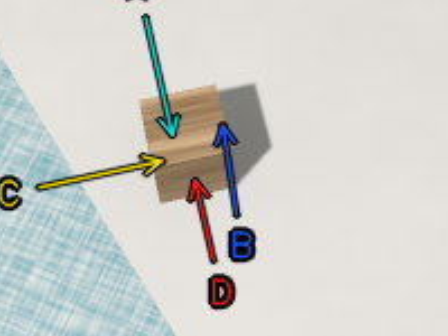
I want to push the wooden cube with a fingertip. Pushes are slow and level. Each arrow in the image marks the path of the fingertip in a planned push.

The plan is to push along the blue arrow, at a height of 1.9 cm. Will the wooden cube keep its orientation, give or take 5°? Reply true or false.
false
